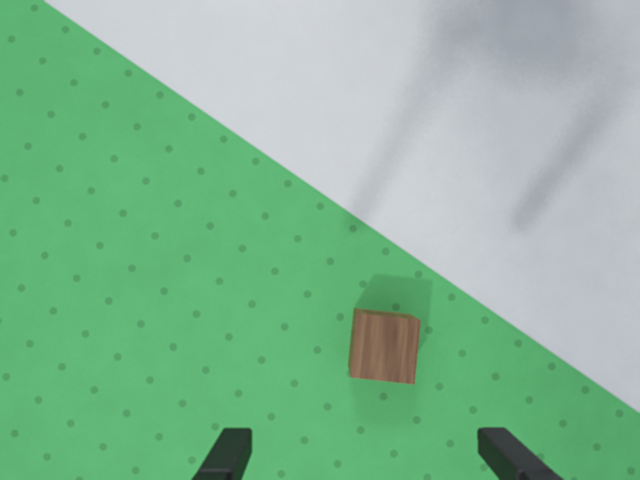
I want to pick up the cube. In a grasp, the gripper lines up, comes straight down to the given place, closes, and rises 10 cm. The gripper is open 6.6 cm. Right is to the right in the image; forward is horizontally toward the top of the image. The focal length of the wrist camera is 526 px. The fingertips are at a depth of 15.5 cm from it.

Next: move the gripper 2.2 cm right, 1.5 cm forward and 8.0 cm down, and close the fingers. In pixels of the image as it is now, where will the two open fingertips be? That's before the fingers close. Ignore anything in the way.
[325, 347] and [472, 347]

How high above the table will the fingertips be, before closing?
3.6 cm

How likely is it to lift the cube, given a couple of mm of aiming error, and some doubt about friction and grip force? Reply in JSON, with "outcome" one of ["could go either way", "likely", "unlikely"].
{"outcome": "unlikely"}

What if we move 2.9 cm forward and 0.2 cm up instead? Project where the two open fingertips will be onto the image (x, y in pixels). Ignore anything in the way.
[252, 344] and [477, 343]

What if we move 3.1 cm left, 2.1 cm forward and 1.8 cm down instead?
[167, 359] and [366, 359]

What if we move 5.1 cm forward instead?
[253, 267] and [474, 266]

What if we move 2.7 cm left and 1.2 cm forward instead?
[162, 398] and [384, 397]
